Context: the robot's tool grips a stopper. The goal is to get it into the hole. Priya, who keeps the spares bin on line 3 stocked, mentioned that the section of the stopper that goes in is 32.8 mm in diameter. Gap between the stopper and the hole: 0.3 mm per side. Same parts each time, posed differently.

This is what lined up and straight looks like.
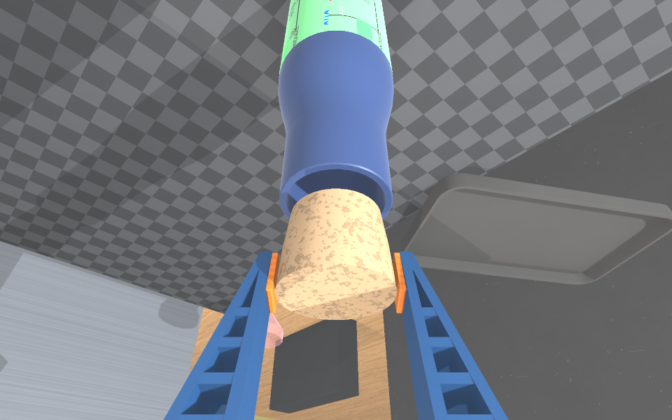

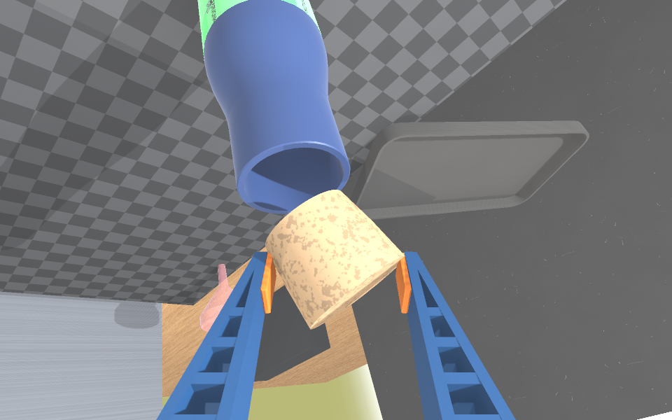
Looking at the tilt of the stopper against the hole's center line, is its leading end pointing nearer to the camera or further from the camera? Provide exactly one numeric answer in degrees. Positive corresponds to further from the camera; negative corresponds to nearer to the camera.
-12
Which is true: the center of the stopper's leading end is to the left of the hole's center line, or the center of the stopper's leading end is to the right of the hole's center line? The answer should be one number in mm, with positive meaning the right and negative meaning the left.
0.3
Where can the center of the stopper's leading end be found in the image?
(305, 221)

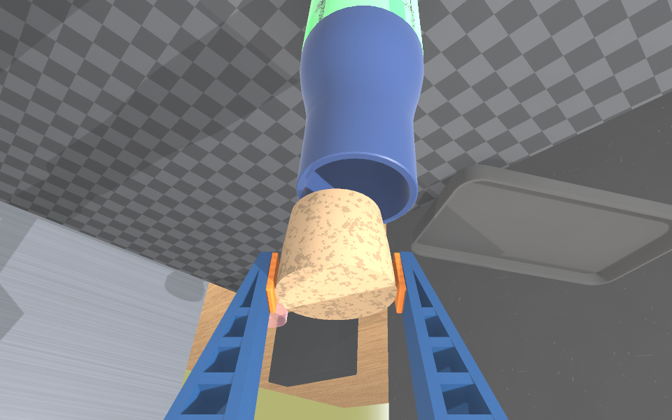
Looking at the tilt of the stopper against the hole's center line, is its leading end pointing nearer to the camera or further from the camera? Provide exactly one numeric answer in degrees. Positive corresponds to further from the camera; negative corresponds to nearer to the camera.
3
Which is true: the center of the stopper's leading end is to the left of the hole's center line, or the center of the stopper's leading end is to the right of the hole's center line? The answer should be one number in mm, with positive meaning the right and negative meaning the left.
-6.1
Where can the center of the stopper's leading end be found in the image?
(335, 218)

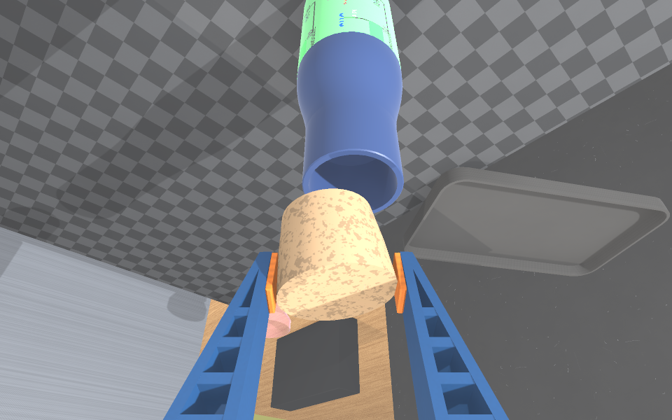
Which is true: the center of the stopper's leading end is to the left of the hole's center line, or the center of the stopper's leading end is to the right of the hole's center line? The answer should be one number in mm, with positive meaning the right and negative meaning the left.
-9.1
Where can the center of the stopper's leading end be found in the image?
(327, 218)

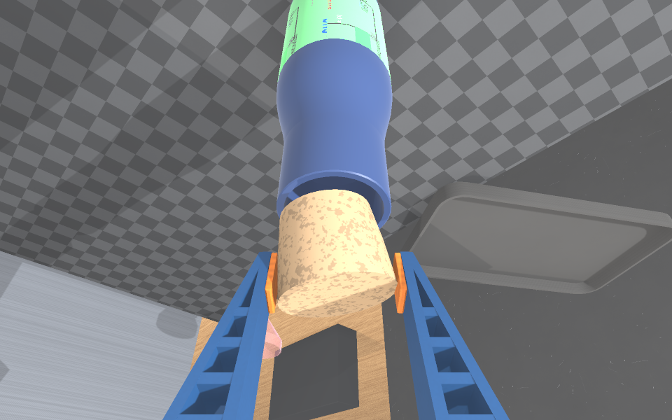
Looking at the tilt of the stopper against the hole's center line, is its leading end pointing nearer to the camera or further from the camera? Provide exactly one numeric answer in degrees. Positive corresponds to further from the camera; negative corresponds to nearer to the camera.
-7
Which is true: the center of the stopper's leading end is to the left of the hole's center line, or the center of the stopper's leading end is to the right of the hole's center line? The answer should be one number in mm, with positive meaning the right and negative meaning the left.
-2.8
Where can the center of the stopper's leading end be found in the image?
(325, 216)

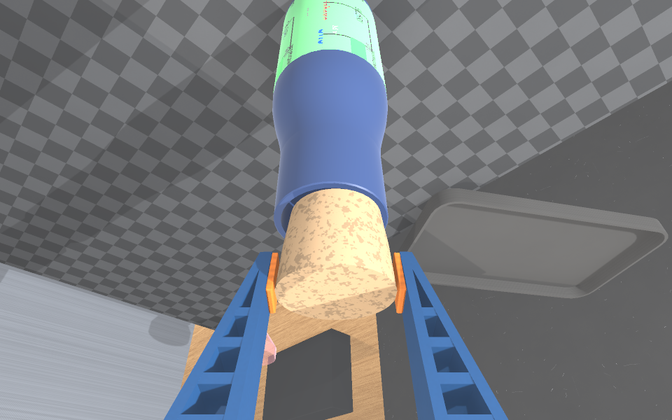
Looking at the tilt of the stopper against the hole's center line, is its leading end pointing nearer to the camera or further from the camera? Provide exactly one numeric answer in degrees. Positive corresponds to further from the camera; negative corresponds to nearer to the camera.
-2
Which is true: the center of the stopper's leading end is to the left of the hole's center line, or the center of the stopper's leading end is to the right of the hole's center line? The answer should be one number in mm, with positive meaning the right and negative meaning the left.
1.6
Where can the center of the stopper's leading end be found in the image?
(335, 218)

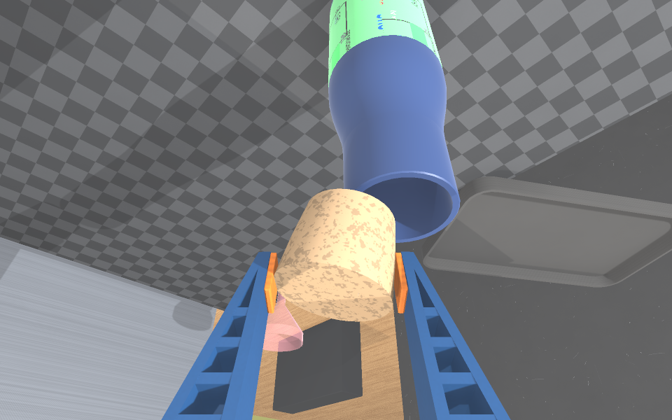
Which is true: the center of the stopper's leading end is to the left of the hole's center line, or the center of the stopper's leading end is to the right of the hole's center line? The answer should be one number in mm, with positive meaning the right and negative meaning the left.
-16.9
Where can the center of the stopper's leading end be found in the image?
(350, 218)

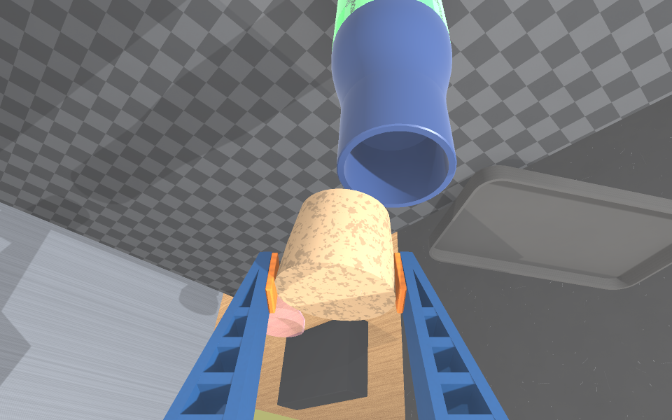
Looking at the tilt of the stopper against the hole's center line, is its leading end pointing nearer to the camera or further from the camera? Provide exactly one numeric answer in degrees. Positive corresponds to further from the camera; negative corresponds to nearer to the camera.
0
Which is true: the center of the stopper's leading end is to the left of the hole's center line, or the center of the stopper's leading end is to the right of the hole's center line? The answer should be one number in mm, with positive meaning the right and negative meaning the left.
-16.4
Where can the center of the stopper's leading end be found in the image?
(344, 218)
